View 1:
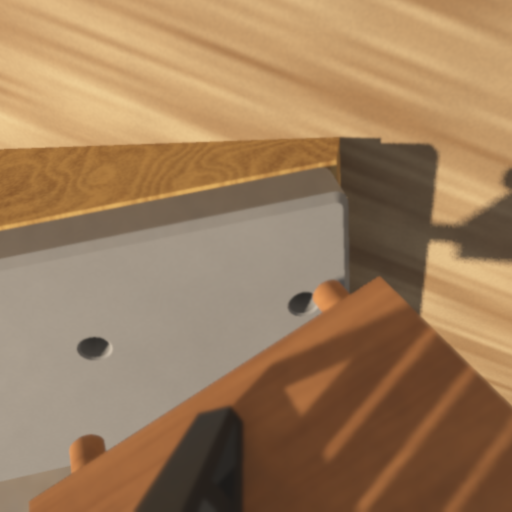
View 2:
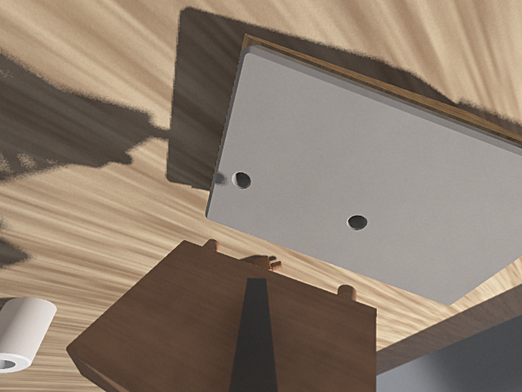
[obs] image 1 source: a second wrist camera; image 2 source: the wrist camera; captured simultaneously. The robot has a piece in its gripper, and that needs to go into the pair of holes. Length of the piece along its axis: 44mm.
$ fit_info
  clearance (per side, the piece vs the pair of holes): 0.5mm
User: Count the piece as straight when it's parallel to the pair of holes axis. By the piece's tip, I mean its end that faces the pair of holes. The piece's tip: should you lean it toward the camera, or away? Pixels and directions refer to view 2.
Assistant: toward
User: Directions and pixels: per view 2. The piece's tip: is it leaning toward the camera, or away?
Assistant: away
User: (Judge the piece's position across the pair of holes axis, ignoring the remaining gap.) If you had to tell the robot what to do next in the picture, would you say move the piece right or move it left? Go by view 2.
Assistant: I'd say move it right.
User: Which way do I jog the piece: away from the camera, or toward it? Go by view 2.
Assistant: toward
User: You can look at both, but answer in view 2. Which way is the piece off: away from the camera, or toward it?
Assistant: away
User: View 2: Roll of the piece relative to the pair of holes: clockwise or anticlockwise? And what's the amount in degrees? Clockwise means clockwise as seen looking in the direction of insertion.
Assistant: anticlockwise, 15 degrees
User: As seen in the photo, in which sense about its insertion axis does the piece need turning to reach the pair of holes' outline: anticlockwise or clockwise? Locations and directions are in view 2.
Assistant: clockwise
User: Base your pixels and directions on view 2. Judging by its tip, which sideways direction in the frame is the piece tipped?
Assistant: Right
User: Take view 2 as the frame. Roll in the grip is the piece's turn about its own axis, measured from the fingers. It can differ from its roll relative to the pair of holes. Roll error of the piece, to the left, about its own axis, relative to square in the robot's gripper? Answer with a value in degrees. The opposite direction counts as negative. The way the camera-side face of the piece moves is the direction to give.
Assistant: +1
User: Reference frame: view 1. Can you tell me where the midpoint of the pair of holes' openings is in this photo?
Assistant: (200, 326)
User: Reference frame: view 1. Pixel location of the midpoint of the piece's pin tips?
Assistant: (208, 365)
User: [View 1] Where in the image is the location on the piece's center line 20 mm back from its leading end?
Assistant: (256, 477)
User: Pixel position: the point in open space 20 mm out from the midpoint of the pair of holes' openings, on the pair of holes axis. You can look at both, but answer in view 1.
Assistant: (208, 407)
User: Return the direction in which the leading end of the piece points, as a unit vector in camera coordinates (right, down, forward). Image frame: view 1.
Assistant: [-0.39, -0.53, 0.76]
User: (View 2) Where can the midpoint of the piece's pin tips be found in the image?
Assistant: (275, 264)
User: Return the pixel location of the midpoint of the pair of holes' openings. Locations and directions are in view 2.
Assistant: (299, 201)
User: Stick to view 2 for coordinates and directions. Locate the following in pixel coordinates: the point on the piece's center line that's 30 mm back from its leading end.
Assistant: (228, 356)
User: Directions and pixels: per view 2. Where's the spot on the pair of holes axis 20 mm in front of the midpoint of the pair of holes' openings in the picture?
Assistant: (296, 239)
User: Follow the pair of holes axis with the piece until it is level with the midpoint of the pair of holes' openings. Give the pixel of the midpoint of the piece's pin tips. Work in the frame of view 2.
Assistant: (282, 223)
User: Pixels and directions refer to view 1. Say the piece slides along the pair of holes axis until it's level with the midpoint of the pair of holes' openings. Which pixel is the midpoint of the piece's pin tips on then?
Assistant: (199, 281)
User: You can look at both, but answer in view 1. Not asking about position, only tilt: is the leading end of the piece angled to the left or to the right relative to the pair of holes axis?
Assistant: left
